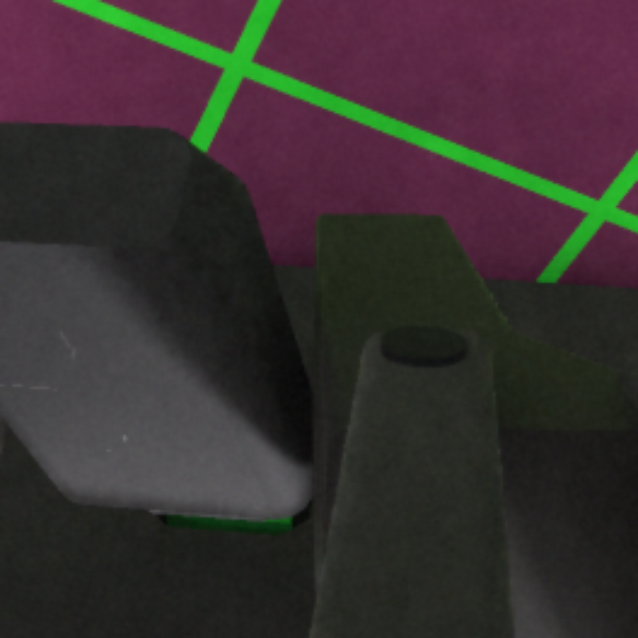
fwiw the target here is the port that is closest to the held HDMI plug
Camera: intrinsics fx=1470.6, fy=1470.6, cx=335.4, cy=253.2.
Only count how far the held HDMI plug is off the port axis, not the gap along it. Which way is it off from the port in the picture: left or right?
Left

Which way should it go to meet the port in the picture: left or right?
Right

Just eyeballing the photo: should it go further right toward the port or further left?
It should go further right.

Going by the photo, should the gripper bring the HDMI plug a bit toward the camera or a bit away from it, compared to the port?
A bit away from the camera, 3.3 mm.

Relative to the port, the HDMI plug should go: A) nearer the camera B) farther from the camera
B

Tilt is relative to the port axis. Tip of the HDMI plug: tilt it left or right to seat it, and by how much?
Left by 9°

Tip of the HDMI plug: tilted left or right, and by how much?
Right by 9°

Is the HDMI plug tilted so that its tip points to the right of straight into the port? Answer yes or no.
yes

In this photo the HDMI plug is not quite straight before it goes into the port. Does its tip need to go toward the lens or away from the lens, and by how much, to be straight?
Toward the lens, 16°

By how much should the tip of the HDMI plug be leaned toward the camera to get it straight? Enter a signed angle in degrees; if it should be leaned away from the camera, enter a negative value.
16°

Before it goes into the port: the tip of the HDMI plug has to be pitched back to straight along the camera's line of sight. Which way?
Toward the lens

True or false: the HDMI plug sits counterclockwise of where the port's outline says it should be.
False.

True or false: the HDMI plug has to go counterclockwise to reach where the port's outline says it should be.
True.
